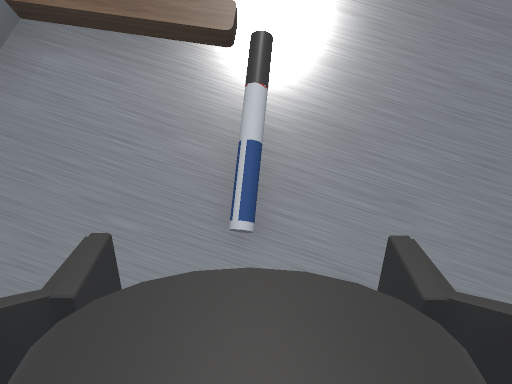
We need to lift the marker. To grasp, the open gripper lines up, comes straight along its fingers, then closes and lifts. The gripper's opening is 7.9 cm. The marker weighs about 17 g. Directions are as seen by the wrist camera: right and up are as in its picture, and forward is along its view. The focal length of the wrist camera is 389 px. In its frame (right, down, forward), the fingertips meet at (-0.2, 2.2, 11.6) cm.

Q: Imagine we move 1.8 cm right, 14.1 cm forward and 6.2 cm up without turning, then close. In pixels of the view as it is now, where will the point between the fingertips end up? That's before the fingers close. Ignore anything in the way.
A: (280, 131)

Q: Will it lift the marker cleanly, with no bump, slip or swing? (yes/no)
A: yes

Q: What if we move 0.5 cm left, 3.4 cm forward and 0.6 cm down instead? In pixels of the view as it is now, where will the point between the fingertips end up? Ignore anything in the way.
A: (239, 265)

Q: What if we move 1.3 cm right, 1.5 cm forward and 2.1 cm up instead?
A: (290, 193)

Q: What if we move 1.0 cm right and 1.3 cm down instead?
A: (284, 309)

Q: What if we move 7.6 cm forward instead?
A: (252, 236)

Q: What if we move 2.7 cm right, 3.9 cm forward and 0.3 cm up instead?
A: (318, 239)

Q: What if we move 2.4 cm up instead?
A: (248, 186)

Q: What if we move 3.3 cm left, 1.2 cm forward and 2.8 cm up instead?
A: (150, 175)

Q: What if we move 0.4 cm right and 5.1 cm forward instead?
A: (260, 243)
